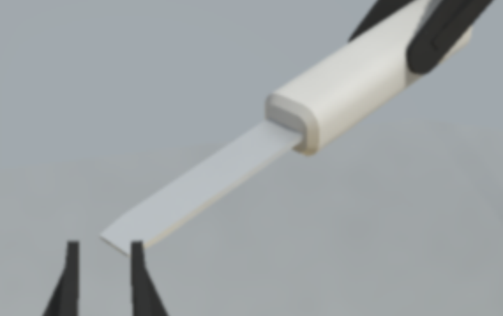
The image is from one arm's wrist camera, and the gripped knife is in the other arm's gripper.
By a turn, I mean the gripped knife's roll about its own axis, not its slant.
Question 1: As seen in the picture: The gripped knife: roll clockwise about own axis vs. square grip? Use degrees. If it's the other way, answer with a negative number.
17
